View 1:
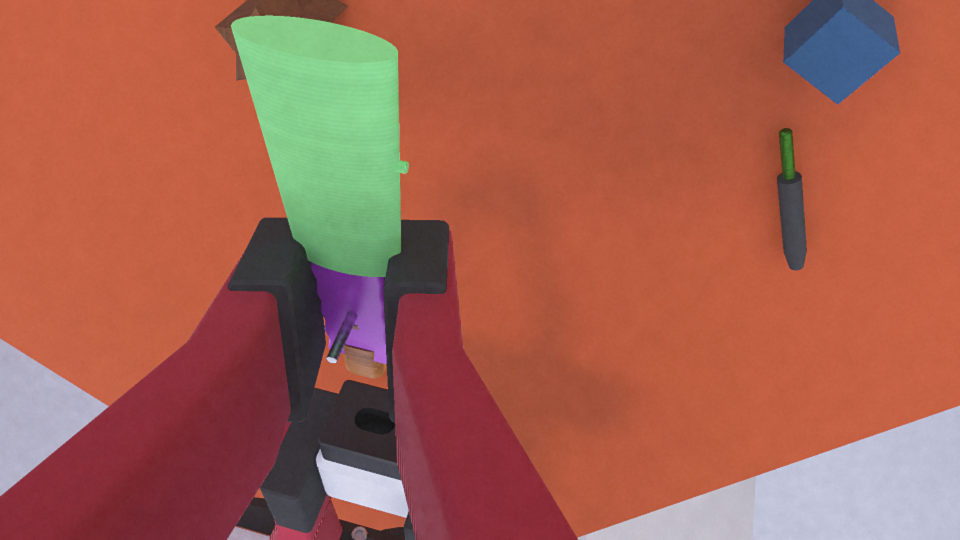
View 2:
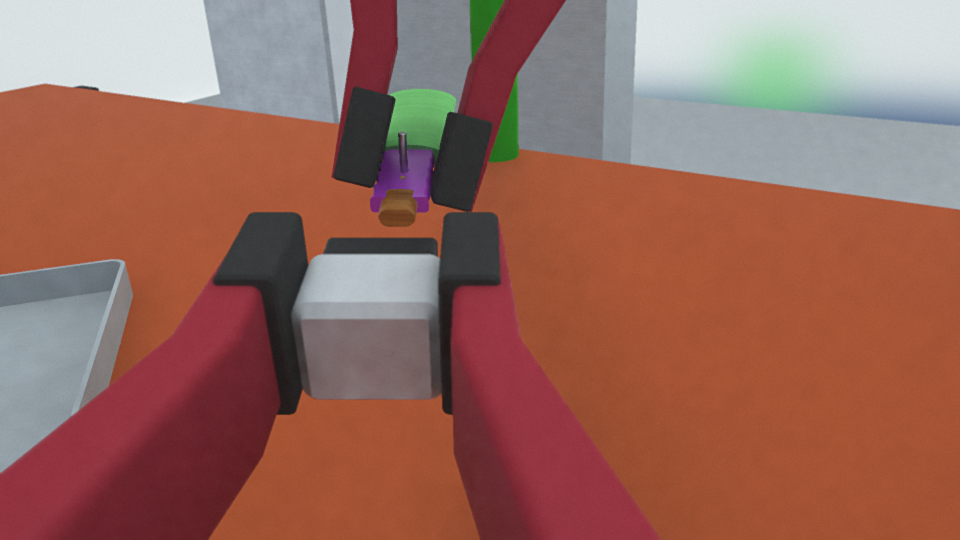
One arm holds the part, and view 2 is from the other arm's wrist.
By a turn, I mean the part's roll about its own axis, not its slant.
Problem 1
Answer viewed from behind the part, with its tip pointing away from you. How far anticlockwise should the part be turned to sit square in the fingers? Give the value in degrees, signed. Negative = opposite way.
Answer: 15
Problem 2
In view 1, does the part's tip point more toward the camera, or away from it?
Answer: Away
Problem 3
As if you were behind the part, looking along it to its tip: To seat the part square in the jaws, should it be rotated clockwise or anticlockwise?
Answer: Anticlockwise
